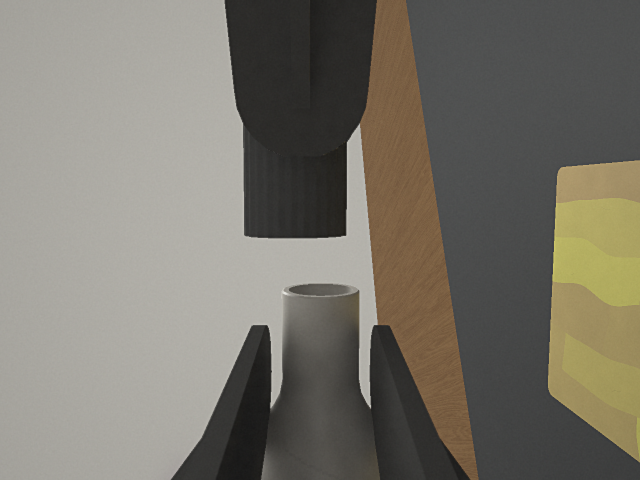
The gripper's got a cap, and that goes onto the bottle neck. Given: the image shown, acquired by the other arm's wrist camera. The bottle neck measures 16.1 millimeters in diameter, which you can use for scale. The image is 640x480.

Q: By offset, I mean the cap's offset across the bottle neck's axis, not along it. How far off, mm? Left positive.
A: 5.1 mm
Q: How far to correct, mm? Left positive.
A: -5.1 mm
